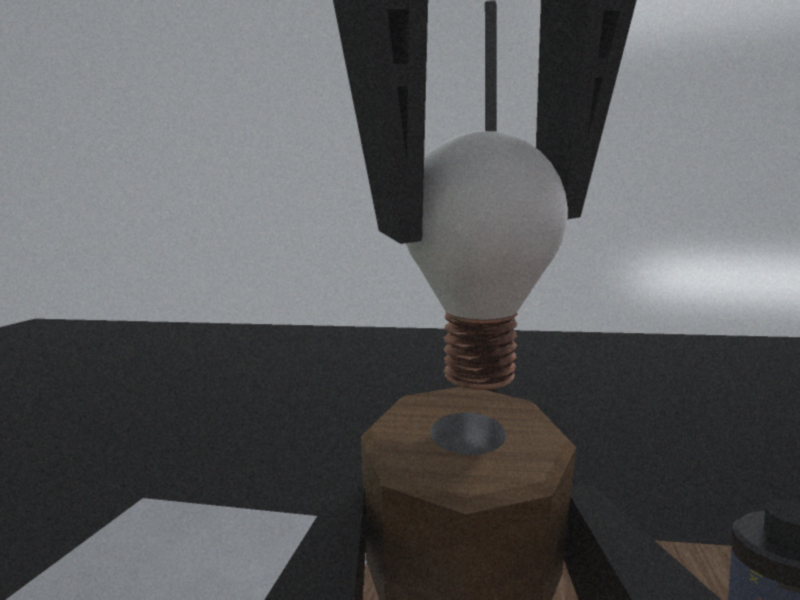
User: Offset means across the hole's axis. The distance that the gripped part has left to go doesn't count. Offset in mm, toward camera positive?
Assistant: 1.5 mm
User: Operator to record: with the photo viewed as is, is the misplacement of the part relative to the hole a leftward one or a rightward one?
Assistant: Rightward
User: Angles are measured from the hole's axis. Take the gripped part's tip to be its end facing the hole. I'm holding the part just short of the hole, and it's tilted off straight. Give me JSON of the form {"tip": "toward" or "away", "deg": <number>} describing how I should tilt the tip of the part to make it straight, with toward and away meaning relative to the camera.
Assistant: {"tip": "away", "deg": 6}
